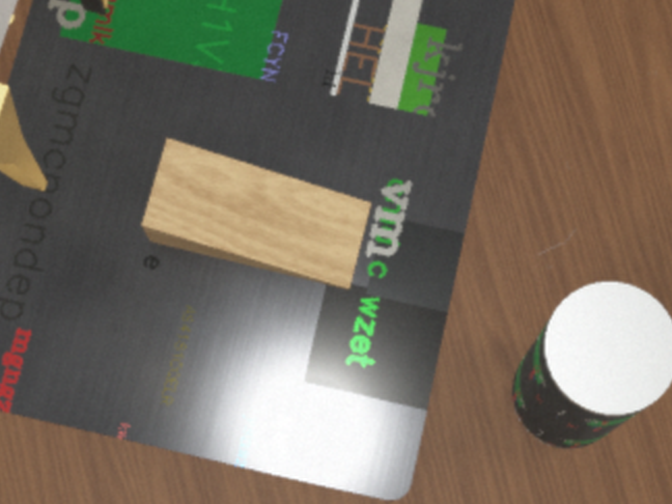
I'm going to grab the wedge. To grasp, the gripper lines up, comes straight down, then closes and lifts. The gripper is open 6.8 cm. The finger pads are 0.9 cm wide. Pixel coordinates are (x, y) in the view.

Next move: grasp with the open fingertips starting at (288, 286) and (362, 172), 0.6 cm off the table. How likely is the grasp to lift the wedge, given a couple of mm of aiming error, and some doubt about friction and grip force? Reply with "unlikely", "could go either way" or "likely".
could go either way
